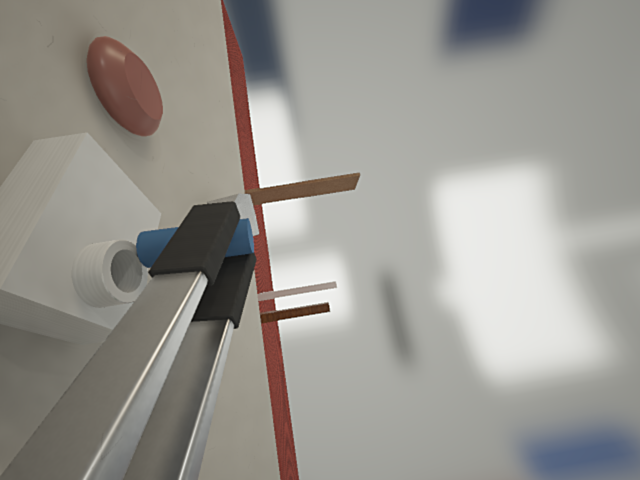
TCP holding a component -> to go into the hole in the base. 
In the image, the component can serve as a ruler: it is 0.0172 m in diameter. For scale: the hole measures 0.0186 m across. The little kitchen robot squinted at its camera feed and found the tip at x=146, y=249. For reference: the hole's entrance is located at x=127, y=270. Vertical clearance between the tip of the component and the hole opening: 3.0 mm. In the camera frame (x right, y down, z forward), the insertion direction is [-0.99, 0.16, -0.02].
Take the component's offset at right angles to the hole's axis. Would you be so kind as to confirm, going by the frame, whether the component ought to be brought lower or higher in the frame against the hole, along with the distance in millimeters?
Lower, 8.0 mm
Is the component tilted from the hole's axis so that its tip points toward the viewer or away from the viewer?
Toward
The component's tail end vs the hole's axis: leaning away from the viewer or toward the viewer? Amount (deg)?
6° away
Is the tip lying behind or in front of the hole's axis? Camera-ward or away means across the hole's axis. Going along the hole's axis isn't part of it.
Behind
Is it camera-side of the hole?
No.
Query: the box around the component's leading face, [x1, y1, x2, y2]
[136, 231, 156, 267]
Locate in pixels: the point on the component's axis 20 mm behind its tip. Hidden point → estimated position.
x=191, y=243
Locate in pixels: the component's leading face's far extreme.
x=155, y=248
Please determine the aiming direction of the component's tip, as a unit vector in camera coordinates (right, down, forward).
[-0.98, 0.14, -0.13]
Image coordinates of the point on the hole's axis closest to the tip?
x=134, y=269
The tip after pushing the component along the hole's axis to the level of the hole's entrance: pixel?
x=140, y=250
